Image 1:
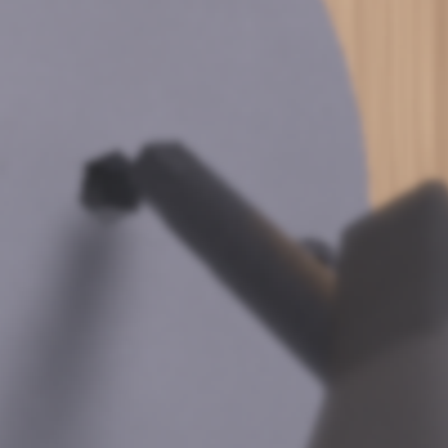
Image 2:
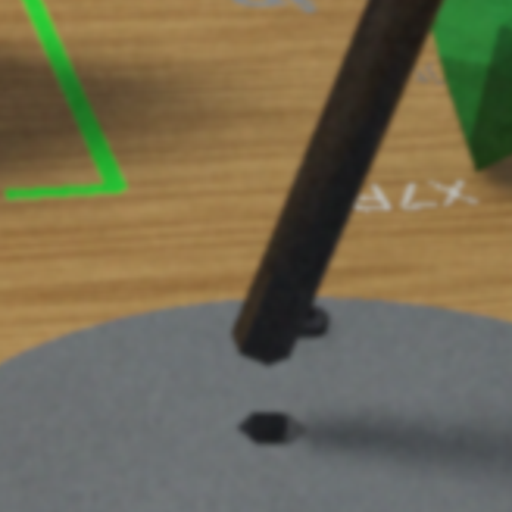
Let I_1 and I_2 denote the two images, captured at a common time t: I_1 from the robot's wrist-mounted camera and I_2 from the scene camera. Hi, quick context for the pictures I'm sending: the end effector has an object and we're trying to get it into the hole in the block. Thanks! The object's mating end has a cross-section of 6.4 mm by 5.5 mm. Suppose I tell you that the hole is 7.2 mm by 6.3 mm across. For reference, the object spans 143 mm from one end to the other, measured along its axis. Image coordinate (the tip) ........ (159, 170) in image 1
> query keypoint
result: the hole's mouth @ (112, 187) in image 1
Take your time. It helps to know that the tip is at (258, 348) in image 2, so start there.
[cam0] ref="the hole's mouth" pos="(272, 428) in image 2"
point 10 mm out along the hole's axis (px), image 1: (163, 192)
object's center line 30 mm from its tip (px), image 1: (277, 281)
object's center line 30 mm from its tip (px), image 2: (366, 91)
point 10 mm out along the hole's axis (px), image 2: (278, 341)
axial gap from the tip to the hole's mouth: 9.4 mm
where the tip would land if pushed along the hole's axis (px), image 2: (253, 429)
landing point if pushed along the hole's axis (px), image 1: (112, 166)
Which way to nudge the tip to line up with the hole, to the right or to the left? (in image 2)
right
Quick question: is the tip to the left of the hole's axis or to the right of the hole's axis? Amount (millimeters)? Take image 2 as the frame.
left, 1.9 mm
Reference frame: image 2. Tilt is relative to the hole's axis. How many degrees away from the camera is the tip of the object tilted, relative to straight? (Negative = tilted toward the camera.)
6°
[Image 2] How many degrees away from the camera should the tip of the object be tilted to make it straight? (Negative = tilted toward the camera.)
-6°
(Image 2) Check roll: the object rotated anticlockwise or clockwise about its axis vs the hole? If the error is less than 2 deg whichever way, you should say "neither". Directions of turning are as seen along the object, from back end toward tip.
clockwise
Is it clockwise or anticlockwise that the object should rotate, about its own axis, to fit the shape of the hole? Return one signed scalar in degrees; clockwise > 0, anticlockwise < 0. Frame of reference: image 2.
-15
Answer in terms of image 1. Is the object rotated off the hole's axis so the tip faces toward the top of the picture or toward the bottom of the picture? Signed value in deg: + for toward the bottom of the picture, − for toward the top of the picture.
-15
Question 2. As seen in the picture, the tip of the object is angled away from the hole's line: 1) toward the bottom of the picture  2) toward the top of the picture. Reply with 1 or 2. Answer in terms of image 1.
2
